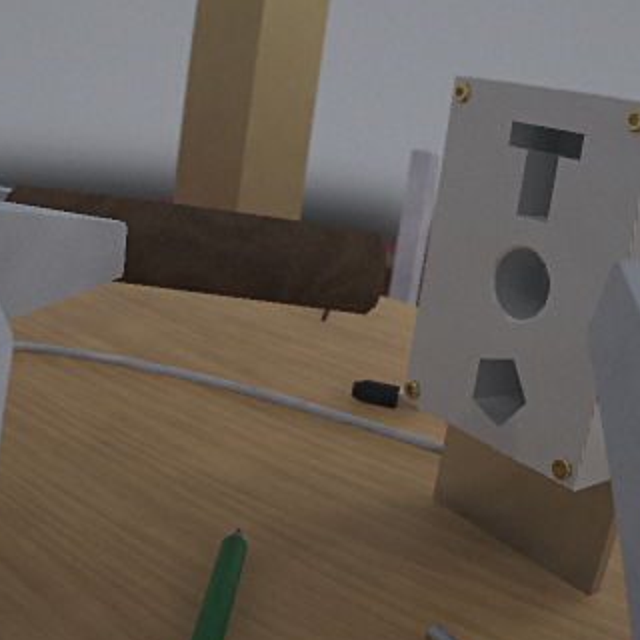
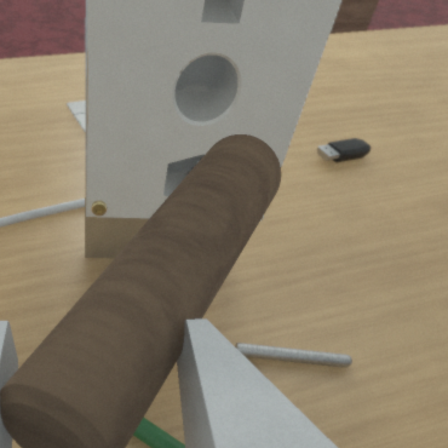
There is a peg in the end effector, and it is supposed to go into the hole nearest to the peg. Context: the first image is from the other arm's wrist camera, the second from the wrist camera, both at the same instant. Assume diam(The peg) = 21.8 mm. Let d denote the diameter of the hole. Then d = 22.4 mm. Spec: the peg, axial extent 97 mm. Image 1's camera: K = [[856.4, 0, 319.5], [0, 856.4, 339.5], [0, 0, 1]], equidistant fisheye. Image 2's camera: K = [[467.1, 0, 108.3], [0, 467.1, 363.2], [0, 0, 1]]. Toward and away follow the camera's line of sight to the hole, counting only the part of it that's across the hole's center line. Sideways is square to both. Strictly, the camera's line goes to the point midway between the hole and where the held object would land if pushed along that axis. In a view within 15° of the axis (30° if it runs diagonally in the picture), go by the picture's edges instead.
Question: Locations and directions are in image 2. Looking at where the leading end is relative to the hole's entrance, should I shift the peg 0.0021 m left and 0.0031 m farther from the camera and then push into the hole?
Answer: Not yet. Swing the peg's tail end 25° right and 18° farther from the camera, pivoting on its leading end. Then make that move, and push it straight in.
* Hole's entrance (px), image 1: (519, 284)
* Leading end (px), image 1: (377, 274)
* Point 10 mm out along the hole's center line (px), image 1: (498, 284)
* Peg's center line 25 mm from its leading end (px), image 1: (283, 261)
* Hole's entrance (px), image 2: (206, 91)
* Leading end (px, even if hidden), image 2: (242, 172)
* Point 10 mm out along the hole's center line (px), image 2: (211, 104)
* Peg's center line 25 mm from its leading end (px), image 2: (210, 217)
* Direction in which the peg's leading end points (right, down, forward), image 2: [0.48, -0.67, 0.57]
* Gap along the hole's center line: 0.0591 m
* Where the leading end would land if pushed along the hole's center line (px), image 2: (209, 79)
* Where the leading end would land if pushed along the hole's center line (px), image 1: (522, 272)

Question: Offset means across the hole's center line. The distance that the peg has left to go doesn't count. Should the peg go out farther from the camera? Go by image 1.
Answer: Yes

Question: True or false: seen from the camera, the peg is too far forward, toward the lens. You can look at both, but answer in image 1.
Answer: True

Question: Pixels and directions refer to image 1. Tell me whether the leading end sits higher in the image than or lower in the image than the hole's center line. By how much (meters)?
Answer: 0.0035 m higher

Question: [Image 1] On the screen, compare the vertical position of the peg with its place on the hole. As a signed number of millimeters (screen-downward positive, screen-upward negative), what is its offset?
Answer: -3.5 mm

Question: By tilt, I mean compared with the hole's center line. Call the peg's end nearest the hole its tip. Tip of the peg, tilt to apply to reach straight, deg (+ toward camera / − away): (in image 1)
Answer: -29°

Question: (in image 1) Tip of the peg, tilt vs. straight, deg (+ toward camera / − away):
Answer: 29°
